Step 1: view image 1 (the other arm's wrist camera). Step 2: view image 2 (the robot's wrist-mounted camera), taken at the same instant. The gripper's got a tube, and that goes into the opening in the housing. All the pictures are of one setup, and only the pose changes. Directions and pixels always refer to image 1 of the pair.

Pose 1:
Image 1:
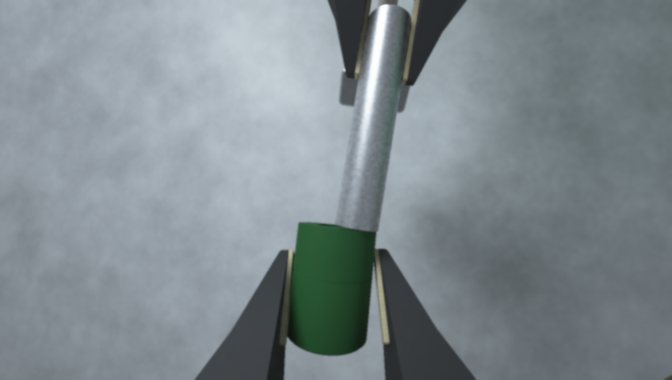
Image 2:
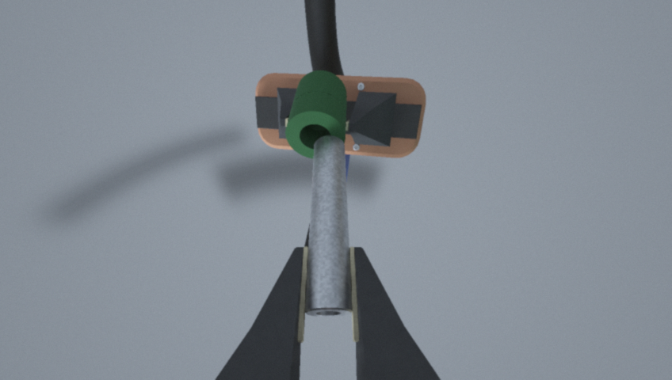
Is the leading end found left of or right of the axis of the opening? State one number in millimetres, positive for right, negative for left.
6.8

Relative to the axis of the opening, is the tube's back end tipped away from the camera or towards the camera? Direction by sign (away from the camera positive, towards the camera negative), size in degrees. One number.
-3

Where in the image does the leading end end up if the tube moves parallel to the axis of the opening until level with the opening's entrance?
(356, 229)

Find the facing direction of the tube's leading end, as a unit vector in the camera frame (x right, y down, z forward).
[-0.16, 0.99, -0.03]

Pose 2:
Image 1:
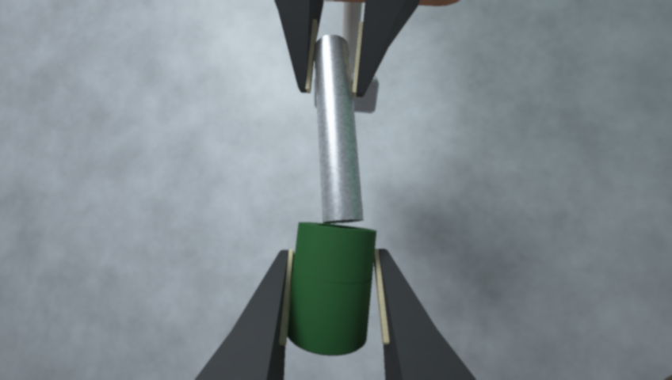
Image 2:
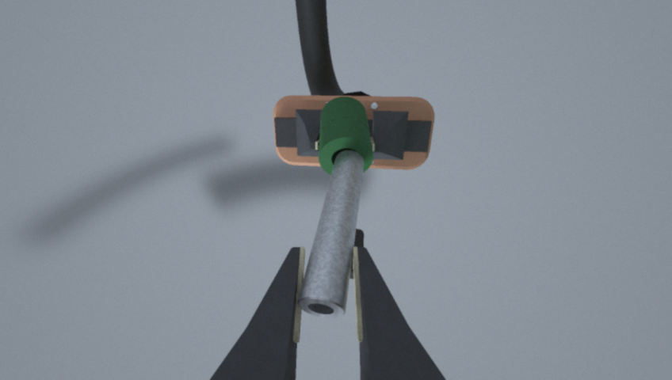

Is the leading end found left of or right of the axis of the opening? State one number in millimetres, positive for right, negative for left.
1.9

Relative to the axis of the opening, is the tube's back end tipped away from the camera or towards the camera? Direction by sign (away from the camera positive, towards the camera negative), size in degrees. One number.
7

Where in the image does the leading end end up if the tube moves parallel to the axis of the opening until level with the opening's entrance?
(342, 226)

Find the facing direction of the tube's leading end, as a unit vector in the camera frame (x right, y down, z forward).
[0.06, 0.98, -0.20]

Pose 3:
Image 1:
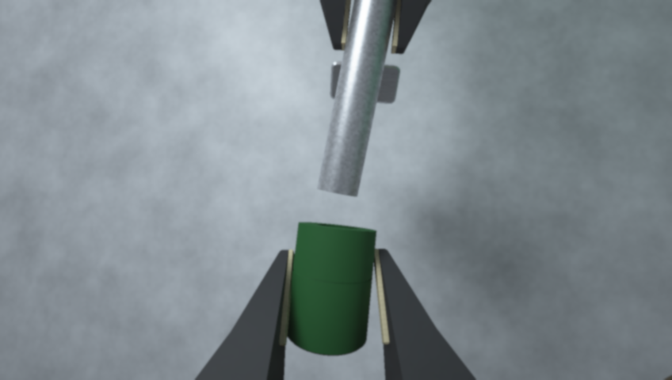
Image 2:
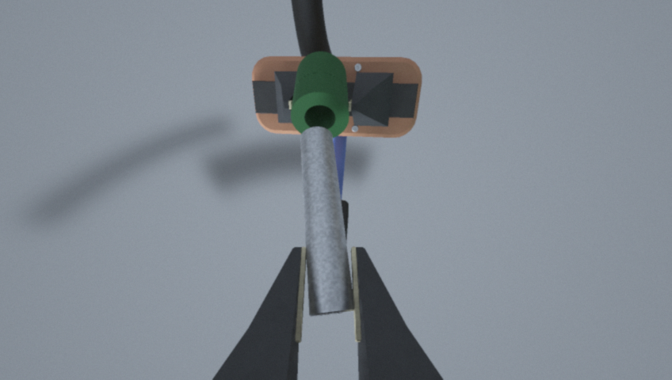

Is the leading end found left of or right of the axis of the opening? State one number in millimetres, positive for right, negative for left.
-1.5

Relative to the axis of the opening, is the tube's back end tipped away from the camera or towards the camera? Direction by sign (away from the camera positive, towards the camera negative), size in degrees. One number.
-7

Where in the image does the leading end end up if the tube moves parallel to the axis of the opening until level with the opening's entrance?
(333, 226)

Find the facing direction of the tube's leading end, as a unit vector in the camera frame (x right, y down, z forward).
[-0.20, 0.98, 0.04]

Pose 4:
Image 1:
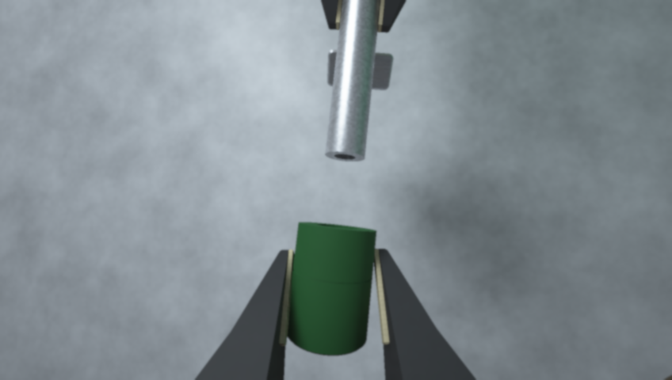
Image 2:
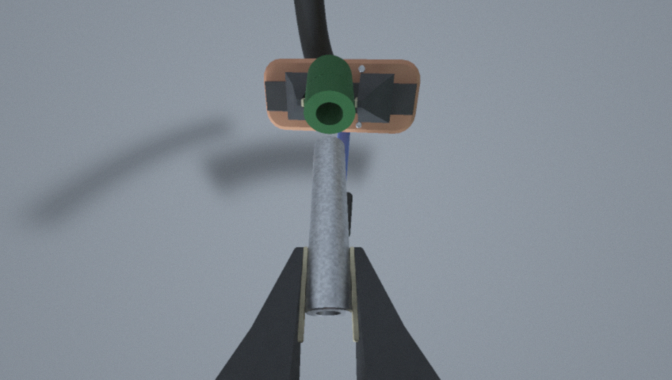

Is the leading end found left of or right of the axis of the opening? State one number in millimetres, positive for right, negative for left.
0.0

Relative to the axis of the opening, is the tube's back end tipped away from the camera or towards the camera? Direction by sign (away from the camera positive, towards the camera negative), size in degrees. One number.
0

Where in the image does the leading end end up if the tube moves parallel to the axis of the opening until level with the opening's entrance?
(337, 226)

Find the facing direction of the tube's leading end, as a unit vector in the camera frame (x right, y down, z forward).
[-0.11, 0.99, -0.09]

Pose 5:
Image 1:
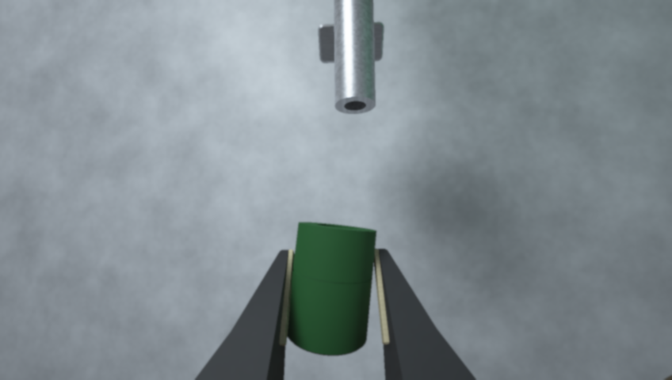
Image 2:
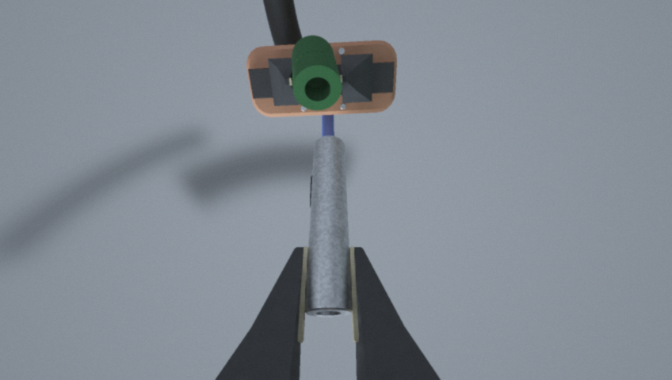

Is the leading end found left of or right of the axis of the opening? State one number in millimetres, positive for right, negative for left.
1.9

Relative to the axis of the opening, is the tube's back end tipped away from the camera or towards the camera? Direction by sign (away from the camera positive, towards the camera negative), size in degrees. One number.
0

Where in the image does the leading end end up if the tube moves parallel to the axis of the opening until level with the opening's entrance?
(342, 227)

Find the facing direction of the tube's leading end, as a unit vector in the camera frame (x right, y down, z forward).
[0.01, 1.00, -0.09]
